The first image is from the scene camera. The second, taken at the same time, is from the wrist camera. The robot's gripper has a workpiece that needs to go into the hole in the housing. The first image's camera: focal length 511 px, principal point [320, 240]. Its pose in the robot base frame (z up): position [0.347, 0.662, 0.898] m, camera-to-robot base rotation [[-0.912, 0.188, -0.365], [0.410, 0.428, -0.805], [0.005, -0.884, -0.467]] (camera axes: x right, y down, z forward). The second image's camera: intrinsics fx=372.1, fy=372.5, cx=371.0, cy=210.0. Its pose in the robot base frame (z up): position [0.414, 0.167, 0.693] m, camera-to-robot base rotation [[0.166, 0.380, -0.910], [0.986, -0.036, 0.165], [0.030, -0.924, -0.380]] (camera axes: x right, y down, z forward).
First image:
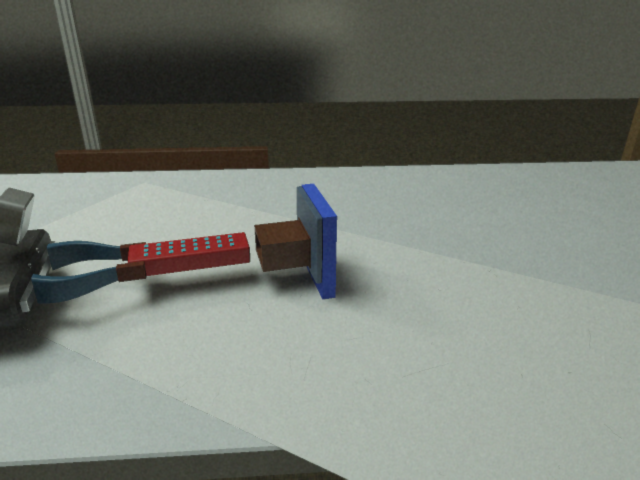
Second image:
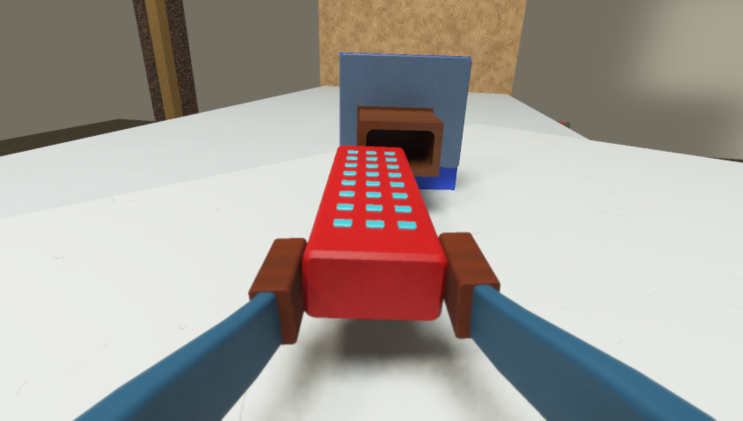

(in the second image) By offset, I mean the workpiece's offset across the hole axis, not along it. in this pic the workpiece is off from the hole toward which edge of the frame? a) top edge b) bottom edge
b
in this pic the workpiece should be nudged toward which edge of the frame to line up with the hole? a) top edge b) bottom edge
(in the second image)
a
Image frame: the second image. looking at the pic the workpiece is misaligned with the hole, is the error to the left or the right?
to the left
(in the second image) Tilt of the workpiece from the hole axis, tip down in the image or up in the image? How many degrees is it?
0 degrees
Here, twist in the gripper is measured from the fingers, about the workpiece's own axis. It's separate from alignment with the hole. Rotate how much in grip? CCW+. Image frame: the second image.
+4°
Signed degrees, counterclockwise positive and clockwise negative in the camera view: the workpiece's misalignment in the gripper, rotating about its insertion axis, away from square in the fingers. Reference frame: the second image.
-4°
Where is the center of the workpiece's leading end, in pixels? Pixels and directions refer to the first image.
[247, 247]
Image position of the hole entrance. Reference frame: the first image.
[258, 247]
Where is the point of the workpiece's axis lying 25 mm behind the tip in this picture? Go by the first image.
[224, 249]
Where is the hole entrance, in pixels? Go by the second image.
[399, 149]
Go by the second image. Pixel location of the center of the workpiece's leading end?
[370, 164]
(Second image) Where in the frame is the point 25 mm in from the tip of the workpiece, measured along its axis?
[370, 178]
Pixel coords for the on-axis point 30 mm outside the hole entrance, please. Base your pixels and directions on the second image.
[405, 163]
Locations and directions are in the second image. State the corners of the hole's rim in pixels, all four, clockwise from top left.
[366, 129], [435, 130], [431, 169], [365, 167]
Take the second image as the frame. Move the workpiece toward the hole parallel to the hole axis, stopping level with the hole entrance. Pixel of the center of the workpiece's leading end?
[369, 160]
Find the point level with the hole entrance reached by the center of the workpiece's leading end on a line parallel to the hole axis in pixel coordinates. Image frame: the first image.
[256, 245]
